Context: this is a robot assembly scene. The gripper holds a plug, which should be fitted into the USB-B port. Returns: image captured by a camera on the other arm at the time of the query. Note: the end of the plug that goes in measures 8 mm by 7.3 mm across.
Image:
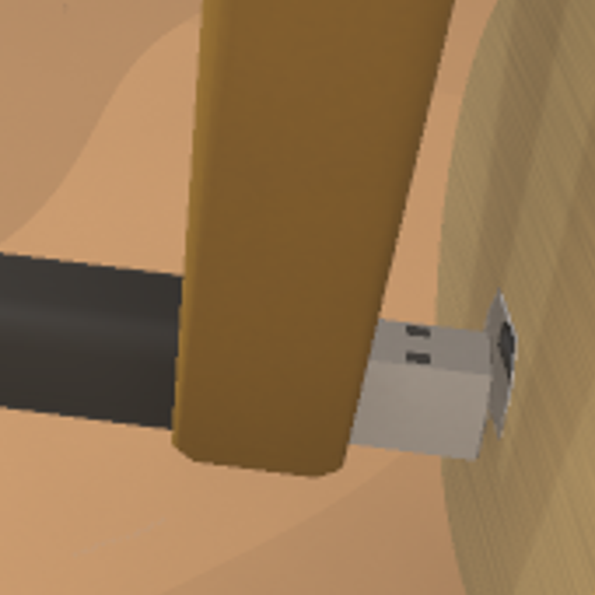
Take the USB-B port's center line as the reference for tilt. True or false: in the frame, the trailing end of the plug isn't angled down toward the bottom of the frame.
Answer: True
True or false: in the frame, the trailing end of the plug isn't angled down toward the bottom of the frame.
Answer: True
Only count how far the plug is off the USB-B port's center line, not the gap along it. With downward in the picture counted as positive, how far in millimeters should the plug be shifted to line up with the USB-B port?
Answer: -2.6 mm
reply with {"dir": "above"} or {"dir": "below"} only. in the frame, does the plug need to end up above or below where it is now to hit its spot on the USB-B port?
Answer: {"dir": "above"}
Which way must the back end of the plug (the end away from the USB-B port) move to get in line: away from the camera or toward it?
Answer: Toward it
